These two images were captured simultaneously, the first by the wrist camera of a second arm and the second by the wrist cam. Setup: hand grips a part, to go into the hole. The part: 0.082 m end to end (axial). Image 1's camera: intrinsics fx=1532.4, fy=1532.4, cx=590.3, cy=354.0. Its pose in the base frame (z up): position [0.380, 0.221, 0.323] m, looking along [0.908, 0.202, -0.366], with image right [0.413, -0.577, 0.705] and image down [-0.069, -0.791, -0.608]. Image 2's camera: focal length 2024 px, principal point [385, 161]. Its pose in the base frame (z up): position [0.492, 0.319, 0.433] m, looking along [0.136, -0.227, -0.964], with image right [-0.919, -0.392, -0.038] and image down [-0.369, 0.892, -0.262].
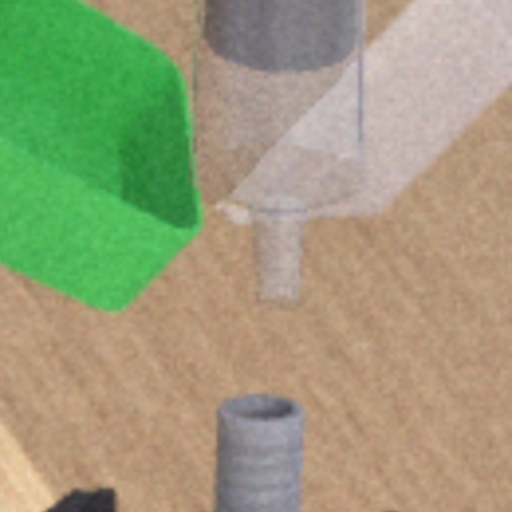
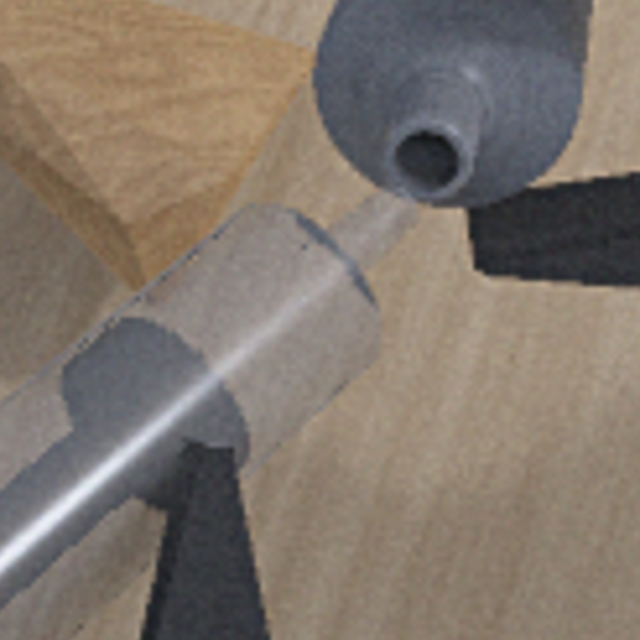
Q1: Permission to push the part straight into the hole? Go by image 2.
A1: No. Tilt the part's back end 27° to the right and 22° nearer to the camera, pivoting on its tip. Move the part 1.4 mm to the right. Then push it straight in.

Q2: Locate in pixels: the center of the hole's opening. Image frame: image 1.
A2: [261, 407]

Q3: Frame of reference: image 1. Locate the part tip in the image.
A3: [276, 303]

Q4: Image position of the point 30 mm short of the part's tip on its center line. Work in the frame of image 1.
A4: [280, 51]

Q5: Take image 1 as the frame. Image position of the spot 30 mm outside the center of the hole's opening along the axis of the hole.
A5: [274, 134]

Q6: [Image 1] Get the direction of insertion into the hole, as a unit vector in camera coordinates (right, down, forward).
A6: [-0.11, 0.95, 0.29]

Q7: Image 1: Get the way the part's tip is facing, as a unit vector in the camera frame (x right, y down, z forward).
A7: [0.04, 0.96, -0.28]

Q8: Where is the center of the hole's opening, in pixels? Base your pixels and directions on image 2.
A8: [426, 161]

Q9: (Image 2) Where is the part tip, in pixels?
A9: [400, 204]

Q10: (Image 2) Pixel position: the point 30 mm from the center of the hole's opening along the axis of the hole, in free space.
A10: [388, 303]

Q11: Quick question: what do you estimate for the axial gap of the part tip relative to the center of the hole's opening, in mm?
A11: 11.6 mm

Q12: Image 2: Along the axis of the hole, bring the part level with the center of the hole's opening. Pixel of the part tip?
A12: [414, 155]

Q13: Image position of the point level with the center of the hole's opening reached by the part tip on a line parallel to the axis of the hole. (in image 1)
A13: [271, 404]

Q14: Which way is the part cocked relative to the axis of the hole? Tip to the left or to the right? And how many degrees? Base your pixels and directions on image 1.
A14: right, 2°
